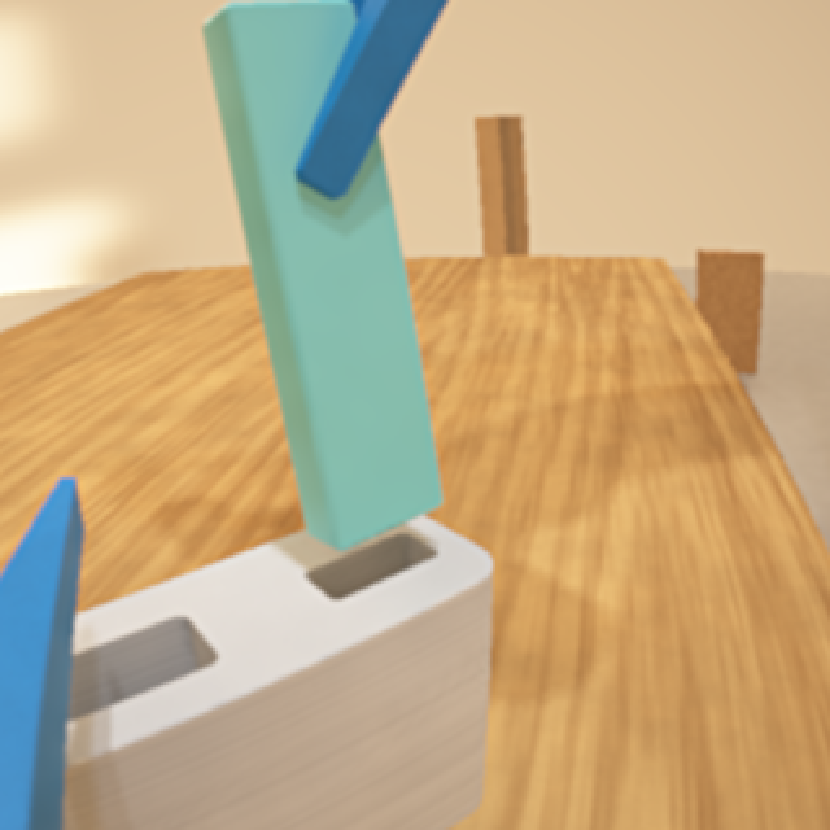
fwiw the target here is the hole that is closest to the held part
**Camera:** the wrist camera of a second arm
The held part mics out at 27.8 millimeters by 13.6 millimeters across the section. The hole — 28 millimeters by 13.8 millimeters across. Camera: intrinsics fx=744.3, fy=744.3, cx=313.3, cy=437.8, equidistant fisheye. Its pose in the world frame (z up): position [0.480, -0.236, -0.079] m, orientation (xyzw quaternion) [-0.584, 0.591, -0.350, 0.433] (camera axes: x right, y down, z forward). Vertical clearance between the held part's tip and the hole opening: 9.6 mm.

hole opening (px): (371, 564)
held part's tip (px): (377, 522)
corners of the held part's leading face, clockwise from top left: (312, 537), (408, 496), (439, 507), (341, 552)
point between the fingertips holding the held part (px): (296, 195)
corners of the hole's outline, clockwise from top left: (300, 574), (404, 530), (442, 553), (334, 603)
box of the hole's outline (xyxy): [300, 530, 442, 603]
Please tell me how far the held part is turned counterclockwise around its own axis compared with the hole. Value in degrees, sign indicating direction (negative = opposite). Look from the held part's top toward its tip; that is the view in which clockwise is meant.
0
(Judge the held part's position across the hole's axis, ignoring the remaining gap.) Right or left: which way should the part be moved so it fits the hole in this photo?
left
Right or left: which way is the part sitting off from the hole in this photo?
right
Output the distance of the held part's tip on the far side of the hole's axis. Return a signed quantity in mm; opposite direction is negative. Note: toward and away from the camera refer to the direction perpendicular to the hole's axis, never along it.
1.3
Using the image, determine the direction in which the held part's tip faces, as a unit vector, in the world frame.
[-0.09, -0.10, -0.99]
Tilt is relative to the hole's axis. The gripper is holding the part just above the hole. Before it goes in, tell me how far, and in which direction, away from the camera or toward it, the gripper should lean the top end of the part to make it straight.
6 degrees, toward the camera
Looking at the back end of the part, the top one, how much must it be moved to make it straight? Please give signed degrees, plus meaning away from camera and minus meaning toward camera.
-6°
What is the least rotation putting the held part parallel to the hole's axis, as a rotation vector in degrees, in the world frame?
[6, -5, 0]
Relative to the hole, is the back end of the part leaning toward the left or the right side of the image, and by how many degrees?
Toward the left side, 5 degrees
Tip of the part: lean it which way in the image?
Left
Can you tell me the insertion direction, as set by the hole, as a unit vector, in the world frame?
[0.00, 0.00, -1.00]
